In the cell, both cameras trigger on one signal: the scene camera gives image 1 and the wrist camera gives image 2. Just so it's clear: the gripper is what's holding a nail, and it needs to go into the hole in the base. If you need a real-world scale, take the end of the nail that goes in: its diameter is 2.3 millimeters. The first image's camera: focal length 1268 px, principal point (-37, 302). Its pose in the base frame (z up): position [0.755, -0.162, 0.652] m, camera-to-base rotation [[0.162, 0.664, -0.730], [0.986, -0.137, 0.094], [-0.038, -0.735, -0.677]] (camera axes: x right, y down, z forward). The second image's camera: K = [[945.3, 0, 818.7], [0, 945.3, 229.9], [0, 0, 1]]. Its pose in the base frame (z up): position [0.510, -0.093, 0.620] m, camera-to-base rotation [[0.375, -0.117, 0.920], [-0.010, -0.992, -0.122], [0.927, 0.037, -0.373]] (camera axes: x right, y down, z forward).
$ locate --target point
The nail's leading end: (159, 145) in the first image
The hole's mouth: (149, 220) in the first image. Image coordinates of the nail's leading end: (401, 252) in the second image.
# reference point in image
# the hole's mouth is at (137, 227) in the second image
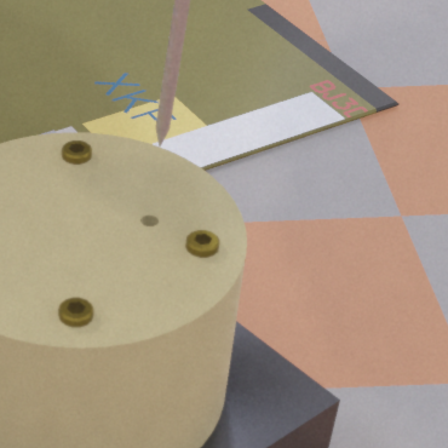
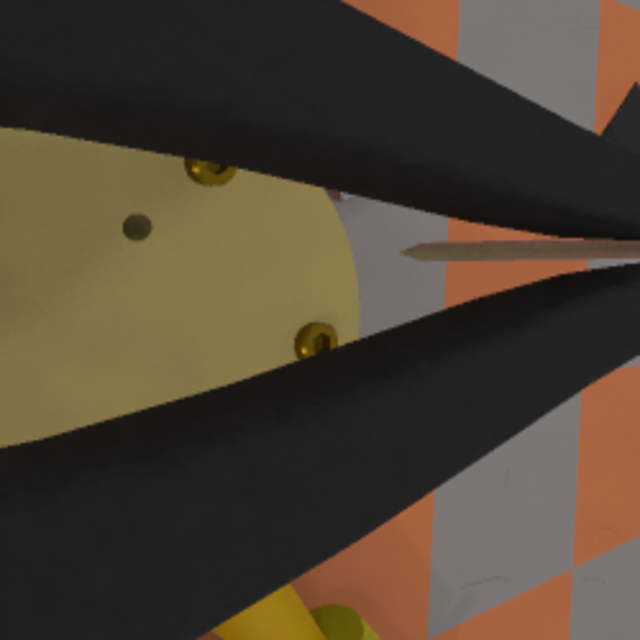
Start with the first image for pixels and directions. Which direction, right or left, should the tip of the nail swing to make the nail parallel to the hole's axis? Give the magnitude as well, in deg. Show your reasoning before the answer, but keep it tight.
Tip at (159, 145)
20 mm back along its center line: (176, 36)
If it were straight, that would be at (168, 36)
The difference has a component of 8.1 px right
At about 6.76 px/mm, that's 8.1 / 6.76 = 1.2 mm
Its rear end leans asin(1.2 / 20) = 3° that way, so its tip points left
Answer: right, 3°

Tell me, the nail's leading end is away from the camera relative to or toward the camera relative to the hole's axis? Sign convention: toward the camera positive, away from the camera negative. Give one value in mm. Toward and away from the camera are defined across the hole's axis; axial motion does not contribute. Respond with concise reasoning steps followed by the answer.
The first image: tip at (159, 145), hole at (149, 220)
The second image: tip at (401, 252), hole at (137, 227)
Let g be the gap along the axis, d the offset away from the first image's camera, and s the offset to the right in the first image
s ≈ 0.7 mm
In the first image it looks 12.1 mm out along the axis: 0.78 g + 0.63 d = 12.1
In the second image it looks 25.6 mm out along the axis: 0.53 g - 0.84 d + 0.13 s = 25.6
Solving: g = 26.5 mm, d = -13.6 mm
Answer: 13.6
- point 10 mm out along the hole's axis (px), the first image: (153, 176)
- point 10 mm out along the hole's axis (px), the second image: (196, 230)
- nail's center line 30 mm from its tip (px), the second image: (614, 248)
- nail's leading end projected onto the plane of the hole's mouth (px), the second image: (245, 243)
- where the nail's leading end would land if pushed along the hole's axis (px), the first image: (149, 269)

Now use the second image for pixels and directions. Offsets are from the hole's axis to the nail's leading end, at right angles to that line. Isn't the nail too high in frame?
No

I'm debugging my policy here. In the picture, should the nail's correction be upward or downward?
Upward
